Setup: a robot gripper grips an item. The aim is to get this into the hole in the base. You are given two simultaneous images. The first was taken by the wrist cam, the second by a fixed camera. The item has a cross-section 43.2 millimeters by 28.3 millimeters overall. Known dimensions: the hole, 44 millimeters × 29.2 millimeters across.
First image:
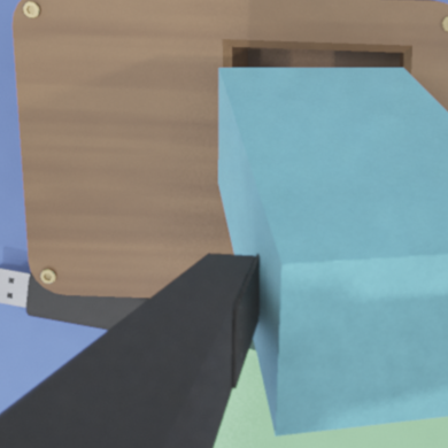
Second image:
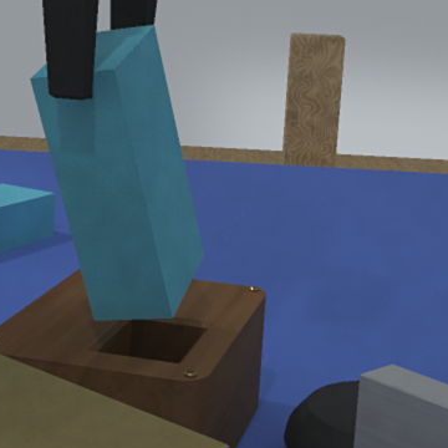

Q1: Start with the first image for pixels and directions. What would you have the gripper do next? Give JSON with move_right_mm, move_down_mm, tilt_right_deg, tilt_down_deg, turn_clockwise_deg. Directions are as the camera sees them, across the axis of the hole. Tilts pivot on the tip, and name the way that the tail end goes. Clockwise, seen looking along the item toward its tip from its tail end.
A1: {"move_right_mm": 0.1, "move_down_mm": -1.7, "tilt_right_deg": -15, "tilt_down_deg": -11, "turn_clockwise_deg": -1}
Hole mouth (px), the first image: (316, 107)
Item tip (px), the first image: (310, 125)
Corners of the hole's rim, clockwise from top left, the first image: (230, 47), (404, 53), (399, 165), (231, 160)
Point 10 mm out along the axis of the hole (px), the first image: (313, 113)
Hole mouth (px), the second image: (153, 335)
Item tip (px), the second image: (151, 286)
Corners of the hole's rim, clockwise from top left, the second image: (93, 349), (132, 312), (207, 323), (176, 361)
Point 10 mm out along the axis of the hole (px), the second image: (154, 308)
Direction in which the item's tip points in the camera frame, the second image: [0.20, 0.90, 0.39]
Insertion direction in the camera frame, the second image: [-0.05, 0.98, 0.20]
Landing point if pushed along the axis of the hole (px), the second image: (148, 334)
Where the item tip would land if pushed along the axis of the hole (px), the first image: (315, 114)
